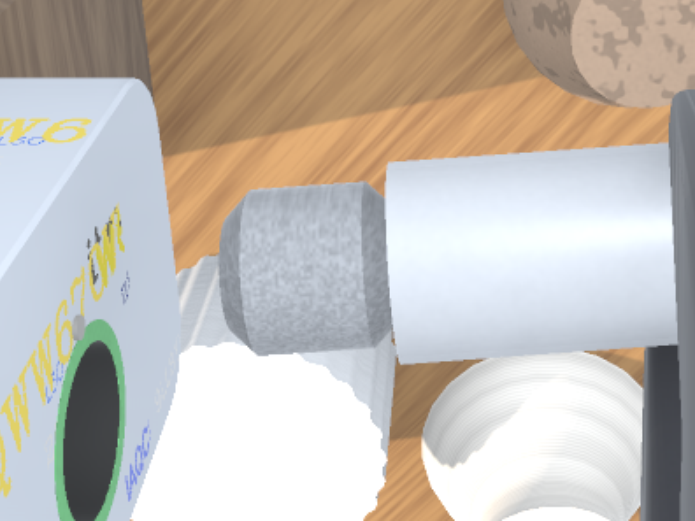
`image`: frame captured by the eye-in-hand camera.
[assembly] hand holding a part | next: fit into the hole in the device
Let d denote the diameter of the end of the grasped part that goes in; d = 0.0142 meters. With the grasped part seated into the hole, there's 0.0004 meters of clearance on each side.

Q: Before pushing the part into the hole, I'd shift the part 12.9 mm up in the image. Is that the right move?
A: Not yet. That move goes the wrong way. Swing the part's tail end 4 deg down in the image, pivoting on its tip. Shift the part 12.9 mm down in the image. Then push it straight in.
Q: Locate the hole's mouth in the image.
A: [93, 431]
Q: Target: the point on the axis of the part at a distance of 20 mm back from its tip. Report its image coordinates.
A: [465, 257]
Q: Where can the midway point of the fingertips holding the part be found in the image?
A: [693, 228]
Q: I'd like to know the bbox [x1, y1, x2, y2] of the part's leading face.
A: [218, 216, 243, 332]
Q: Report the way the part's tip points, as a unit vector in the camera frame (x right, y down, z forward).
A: [-1.00, 0.07, -0.02]
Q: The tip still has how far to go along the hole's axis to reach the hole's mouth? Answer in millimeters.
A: 11.0 mm
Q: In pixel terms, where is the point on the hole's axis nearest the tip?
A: [225, 430]
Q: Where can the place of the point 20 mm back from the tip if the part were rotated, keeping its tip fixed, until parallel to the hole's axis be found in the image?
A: [466, 272]
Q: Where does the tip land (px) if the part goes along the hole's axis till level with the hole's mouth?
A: [102, 274]
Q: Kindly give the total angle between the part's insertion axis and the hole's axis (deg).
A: 4 deg
